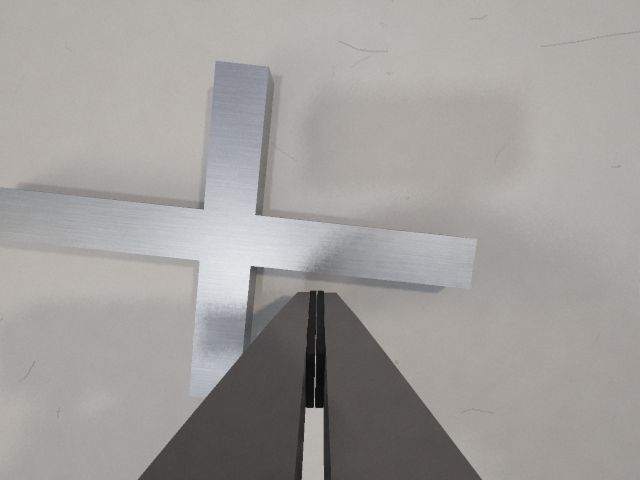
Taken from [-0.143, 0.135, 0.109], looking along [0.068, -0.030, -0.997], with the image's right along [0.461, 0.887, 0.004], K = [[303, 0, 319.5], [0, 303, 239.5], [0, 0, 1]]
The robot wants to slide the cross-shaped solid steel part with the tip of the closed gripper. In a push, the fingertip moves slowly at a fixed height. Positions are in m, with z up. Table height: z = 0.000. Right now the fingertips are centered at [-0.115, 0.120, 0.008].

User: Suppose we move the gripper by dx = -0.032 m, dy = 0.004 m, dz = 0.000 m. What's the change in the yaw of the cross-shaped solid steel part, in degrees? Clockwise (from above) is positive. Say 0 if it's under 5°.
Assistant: -16

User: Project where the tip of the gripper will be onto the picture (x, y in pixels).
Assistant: [281, 222]

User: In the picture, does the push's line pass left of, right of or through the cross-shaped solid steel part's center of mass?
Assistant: Right of it

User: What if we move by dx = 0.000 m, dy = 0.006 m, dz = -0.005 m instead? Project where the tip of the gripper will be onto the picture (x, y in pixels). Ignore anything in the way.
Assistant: [330, 300]

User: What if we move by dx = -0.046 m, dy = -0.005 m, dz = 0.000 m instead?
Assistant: [237, 198]

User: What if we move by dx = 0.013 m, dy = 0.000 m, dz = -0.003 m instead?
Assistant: [334, 342]
